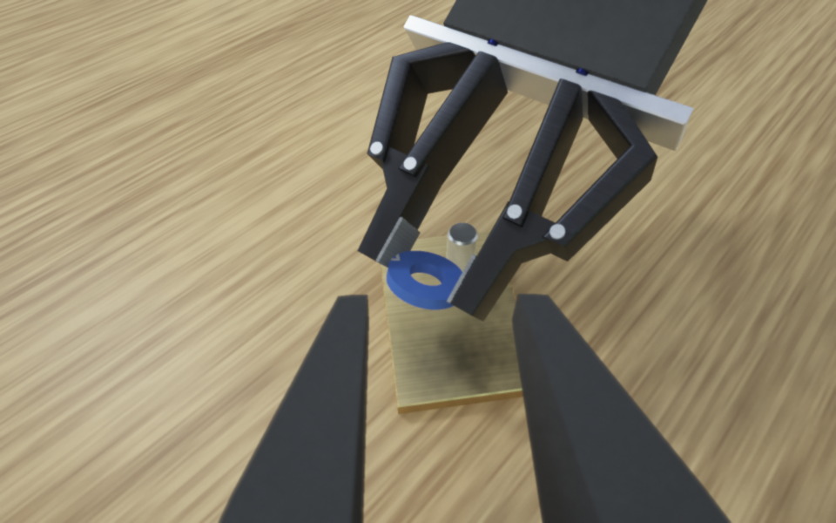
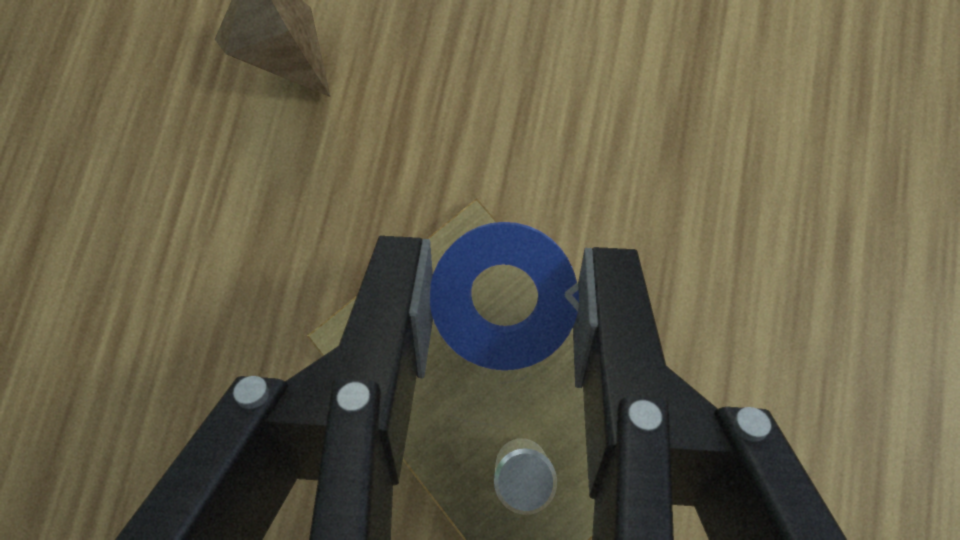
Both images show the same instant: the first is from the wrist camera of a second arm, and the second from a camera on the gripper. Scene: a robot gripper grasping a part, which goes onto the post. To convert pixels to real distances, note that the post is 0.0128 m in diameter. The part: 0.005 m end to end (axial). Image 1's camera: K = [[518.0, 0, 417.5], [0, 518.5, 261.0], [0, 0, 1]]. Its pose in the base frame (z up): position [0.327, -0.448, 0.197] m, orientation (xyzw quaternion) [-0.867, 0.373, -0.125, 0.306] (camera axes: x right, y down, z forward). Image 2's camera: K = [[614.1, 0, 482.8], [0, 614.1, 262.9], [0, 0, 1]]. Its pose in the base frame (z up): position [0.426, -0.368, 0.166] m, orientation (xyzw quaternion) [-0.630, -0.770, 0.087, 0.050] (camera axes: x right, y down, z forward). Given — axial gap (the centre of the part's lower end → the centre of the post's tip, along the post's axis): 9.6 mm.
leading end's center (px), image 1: [424, 284]
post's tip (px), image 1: [462, 232]
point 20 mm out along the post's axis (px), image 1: [465, 197]
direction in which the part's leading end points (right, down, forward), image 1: [-0.22, 0.80, 0.56]
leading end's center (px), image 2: [504, 293]
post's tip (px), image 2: [525, 481]
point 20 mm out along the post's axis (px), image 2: [529, 499]
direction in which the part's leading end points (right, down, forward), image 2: [0.08, -0.17, 0.98]
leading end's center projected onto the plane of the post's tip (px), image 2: [504, 300]
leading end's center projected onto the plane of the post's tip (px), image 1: [424, 299]
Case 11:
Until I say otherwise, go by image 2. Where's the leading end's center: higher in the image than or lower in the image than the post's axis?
higher
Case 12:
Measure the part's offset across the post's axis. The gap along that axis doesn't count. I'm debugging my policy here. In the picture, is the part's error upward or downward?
Upward
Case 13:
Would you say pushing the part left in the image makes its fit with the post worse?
Yes
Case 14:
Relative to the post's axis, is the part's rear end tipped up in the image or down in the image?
down
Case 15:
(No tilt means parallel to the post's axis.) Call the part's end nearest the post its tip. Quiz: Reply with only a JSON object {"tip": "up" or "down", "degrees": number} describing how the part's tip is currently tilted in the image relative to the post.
{"tip": "up", "degrees": 20.9}
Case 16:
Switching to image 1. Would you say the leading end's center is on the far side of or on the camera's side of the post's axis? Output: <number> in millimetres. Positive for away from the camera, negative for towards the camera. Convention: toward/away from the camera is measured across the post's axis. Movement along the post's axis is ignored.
-35
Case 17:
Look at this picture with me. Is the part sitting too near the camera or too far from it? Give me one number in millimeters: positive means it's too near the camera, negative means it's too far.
+35 mm
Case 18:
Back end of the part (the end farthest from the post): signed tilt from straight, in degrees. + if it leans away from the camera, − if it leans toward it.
17.5°
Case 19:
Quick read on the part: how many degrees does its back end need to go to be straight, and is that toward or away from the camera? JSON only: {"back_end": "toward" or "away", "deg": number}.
{"back_end": "toward", "deg": 17.5}
